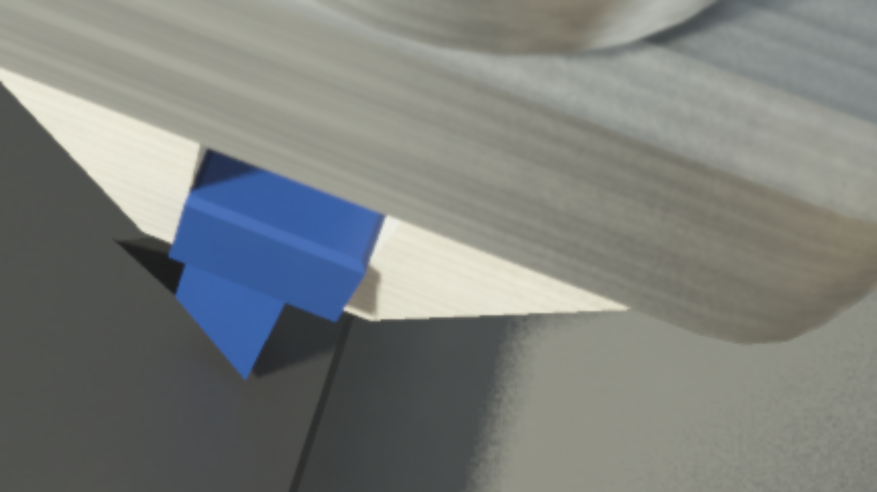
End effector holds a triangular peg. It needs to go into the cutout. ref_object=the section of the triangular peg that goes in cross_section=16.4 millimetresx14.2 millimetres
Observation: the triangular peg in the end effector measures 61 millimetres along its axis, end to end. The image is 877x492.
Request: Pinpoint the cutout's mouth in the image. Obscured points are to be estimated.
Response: [186, 259]

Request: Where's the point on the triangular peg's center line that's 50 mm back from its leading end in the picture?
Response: [289, 193]

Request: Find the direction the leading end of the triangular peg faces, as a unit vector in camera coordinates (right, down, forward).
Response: [-0.02, 0.36, 0.93]

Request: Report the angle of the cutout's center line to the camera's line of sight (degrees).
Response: 39°

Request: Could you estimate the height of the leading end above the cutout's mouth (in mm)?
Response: 3.4 mm

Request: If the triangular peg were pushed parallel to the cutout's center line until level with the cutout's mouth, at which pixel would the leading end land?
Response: [231, 335]

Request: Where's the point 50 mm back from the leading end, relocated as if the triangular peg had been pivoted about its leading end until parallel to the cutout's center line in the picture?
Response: [272, 87]

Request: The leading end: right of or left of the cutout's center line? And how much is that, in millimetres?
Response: right, 8.4 mm

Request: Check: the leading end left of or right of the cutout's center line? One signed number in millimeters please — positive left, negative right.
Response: -8.4

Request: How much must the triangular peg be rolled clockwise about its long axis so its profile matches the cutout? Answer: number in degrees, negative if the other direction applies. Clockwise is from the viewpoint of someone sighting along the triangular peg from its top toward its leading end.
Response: -1

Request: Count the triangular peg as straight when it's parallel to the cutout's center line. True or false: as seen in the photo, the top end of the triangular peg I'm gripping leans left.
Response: False

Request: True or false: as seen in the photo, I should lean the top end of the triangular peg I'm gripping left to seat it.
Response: True

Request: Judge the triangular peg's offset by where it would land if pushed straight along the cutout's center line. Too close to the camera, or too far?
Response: Too close.

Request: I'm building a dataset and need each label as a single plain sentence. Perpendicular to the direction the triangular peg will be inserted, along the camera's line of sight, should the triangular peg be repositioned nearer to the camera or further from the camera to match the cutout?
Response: It should be repositioned further from the camera.

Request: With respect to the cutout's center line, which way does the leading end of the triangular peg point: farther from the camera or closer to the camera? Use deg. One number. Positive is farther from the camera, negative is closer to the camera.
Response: 18

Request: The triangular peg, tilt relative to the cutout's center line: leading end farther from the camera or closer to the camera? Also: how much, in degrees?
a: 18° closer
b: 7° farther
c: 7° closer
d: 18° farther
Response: d

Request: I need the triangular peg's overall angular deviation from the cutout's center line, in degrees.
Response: 18°
